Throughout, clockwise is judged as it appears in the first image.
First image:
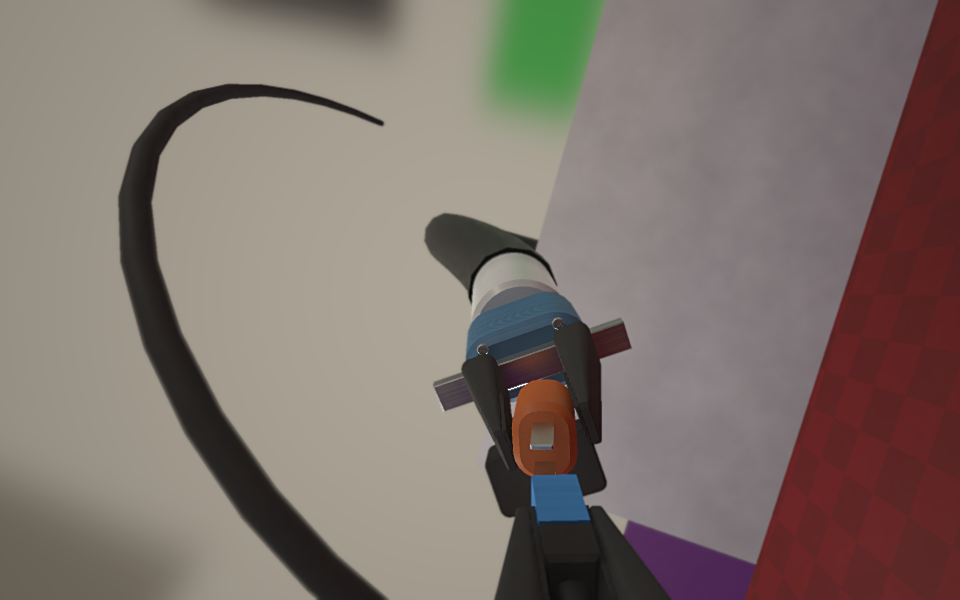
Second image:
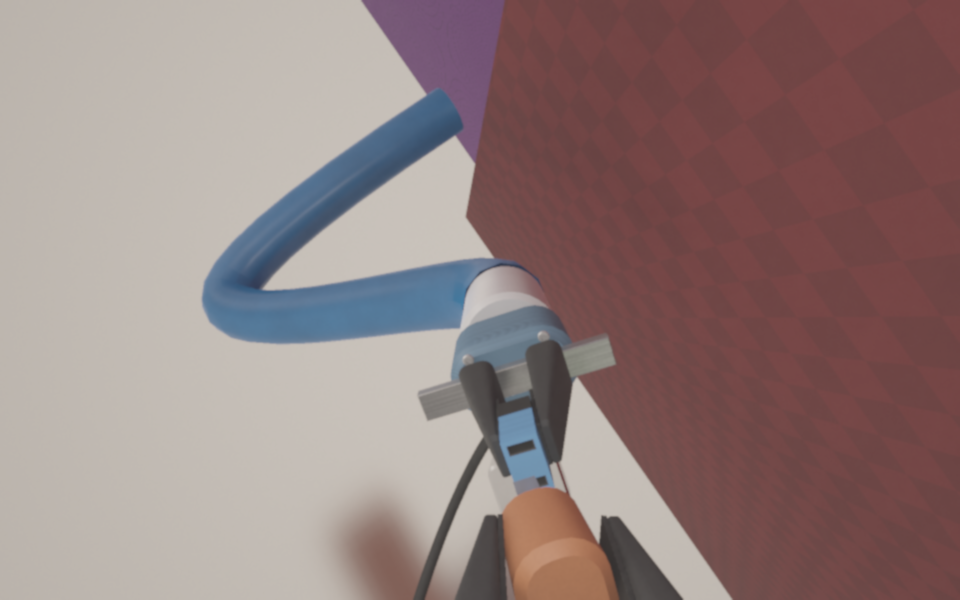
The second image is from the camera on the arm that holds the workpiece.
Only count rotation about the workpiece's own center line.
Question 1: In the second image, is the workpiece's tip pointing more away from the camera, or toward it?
away
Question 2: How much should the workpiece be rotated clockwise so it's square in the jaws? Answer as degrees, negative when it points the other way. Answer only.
-16.3
